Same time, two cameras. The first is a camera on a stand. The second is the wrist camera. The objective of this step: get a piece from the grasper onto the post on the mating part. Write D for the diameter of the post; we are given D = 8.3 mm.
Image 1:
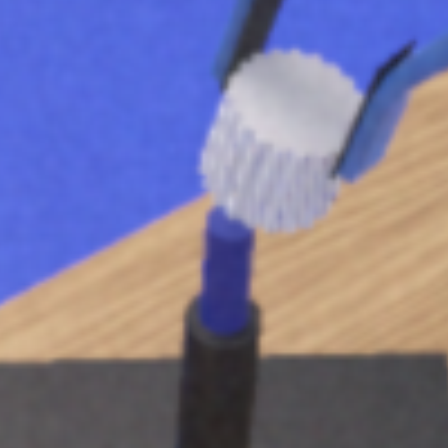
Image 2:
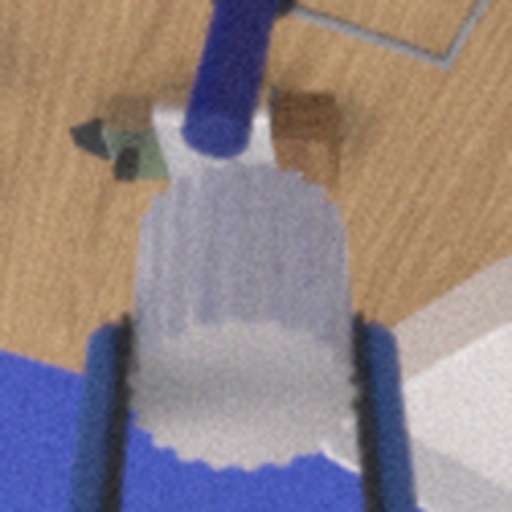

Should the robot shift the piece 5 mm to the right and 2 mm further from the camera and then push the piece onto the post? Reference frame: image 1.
No. That move goes the wrong way. Tilt the piece's tail end 11.4 degrees to the left, pivoting on its leading end. Shift the piece 5 mm to the left and 2 mm further from the camera. Then guide it straight on.
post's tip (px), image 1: [231, 220]
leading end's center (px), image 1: [267, 179]
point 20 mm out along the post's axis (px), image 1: [237, 136]
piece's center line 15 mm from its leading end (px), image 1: [292, 118]
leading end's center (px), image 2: [242, 234]
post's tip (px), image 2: [215, 135]
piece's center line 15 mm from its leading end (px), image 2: [242, 361]
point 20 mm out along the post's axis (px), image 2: [178, 290]
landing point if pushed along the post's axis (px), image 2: [262, 136]
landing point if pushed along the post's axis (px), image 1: [262, 233]
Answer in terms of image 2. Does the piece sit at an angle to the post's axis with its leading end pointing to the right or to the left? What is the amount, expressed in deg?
left, 9.0 degrees
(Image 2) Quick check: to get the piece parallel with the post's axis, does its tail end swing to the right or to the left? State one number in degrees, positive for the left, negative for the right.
9.0
